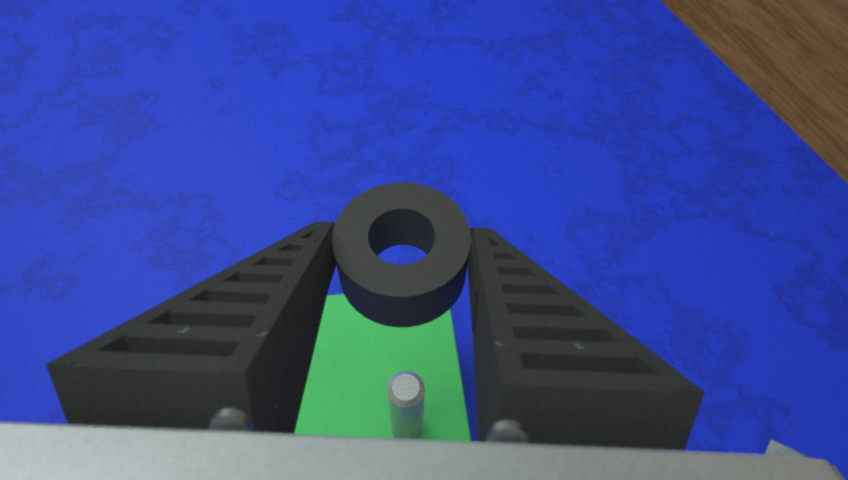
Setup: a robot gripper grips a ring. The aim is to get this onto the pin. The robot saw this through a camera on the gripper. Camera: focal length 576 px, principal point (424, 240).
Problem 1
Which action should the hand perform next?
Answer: It's lined up and straight, so slide it straight on.

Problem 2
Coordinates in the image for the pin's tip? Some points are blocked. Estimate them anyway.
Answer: (405, 387)

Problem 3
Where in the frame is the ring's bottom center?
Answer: (402, 270)

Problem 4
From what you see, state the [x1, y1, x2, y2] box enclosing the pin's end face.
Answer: [392, 373, 419, 400]

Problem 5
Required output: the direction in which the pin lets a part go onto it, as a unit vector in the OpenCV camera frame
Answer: [-0.01, 0.56, 0.83]

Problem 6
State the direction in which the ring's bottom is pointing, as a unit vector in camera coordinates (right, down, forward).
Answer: [-0.01, 0.56, 0.83]

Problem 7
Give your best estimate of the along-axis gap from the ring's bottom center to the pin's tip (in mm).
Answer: 84.7

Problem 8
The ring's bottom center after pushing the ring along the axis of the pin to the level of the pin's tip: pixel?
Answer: (406, 387)
